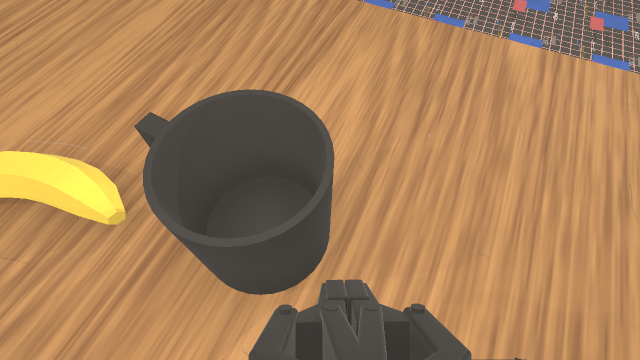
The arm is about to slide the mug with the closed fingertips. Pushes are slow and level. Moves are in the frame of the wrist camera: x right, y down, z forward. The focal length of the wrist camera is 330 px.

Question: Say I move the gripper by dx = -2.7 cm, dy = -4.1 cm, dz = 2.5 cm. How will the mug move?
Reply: It slides, and turns counterclockwise by about 10° (seen from above).

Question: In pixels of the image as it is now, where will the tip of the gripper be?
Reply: [285, 202]

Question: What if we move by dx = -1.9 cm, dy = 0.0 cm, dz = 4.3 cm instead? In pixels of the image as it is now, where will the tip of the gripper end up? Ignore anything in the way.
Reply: [304, 275]

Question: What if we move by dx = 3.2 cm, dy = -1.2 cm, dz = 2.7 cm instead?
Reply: [404, 260]

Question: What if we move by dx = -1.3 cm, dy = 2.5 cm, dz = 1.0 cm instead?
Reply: [313, 352]

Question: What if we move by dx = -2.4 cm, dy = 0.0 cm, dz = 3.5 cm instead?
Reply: [293, 279]
